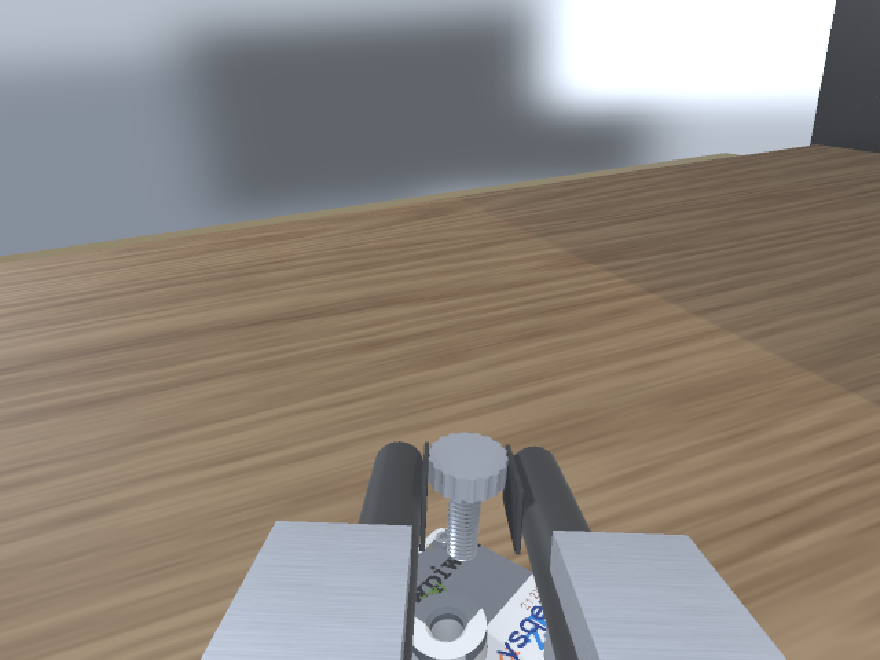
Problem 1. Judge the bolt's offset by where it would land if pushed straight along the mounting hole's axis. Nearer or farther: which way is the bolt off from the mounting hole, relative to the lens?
Farther

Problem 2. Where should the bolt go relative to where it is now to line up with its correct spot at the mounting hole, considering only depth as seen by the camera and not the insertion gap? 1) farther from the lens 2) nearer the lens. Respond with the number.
2

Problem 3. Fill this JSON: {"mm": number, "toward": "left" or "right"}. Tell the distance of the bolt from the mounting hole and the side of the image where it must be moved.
{"mm": 5.2, "toward": "left"}

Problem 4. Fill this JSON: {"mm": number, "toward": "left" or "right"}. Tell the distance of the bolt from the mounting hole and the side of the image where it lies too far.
{"mm": 5.2, "toward": "right"}

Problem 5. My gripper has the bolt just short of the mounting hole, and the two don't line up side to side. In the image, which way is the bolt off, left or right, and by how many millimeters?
Right, 5.2 mm

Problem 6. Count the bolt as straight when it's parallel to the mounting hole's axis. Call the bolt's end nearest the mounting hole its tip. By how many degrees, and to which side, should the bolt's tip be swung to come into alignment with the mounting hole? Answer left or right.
5 degrees, right

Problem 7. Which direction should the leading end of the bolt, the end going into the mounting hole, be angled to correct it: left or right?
right
